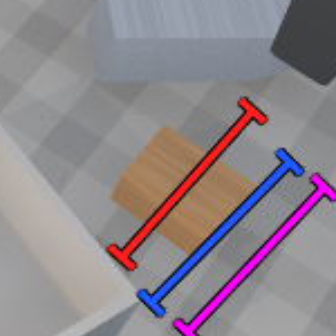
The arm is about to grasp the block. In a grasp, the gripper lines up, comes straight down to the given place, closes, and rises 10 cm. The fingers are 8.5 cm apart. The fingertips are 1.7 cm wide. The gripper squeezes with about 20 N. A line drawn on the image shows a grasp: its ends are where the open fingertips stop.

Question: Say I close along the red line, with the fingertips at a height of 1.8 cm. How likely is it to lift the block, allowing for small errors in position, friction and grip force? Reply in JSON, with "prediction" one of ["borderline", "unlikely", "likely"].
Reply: {"prediction": "likely"}
